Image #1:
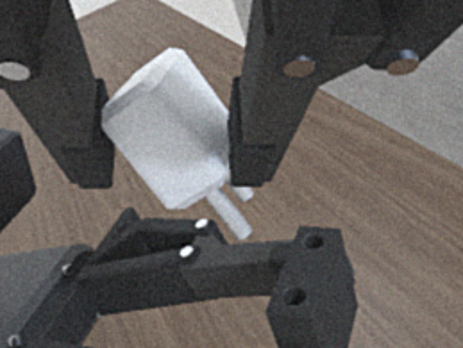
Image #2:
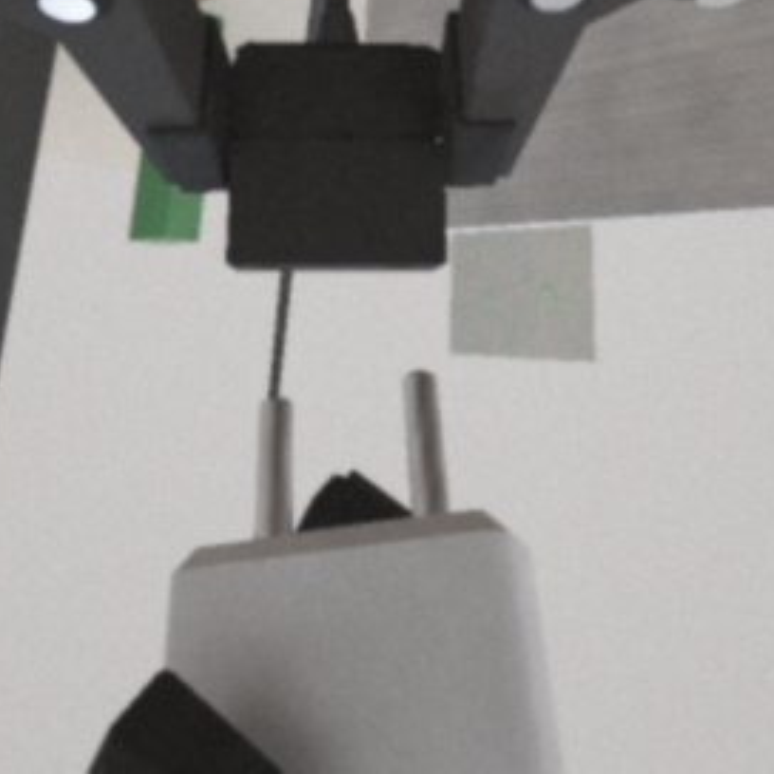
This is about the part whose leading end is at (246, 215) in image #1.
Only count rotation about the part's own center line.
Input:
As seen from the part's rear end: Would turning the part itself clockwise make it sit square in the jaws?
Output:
No

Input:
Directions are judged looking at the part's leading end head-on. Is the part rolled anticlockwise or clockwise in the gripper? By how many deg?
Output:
10° anticlockwise
